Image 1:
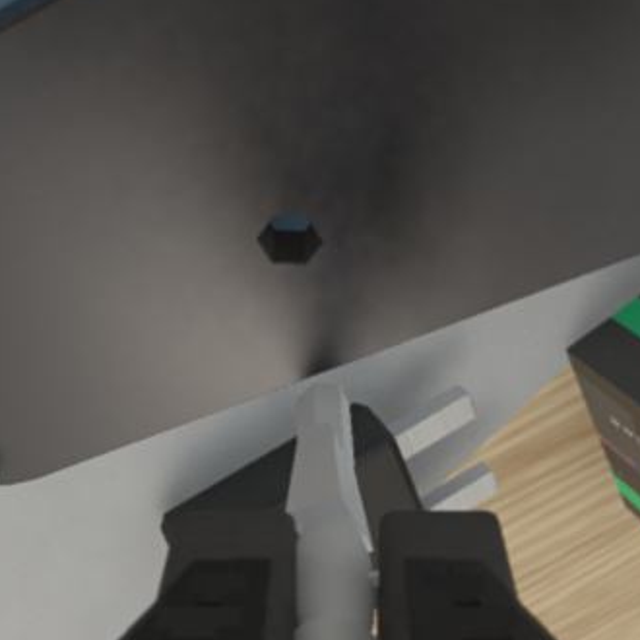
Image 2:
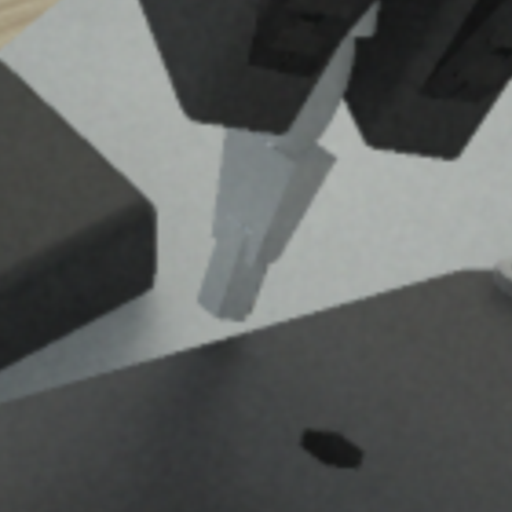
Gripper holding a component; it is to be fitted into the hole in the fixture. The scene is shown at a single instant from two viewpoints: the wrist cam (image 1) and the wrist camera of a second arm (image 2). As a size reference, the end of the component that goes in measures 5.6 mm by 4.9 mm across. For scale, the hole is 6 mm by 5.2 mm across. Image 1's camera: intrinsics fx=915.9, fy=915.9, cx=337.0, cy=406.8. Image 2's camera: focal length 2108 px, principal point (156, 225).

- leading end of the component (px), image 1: (322, 399)
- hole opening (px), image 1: (290, 240)
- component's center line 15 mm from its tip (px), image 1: (329, 509)
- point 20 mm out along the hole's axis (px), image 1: (287, 388)
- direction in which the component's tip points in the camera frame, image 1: [-0.05, -0.71, 0.70]
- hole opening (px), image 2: (331, 448)
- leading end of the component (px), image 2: (224, 307)
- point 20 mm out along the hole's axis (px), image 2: (414, 248)
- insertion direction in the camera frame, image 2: [-0.30, 0.86, 0.42]
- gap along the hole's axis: 1.7 mm
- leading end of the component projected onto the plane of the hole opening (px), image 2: (218, 322)
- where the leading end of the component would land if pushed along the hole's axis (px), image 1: (322, 388)
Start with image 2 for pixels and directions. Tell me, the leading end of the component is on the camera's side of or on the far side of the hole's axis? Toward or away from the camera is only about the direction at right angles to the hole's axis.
far side
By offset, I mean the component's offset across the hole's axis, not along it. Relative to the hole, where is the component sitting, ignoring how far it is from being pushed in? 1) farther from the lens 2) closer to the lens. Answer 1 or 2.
1
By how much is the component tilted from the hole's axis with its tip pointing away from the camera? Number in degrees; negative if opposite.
0.7
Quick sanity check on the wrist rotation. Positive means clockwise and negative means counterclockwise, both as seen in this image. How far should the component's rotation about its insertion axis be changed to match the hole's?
-5.2°
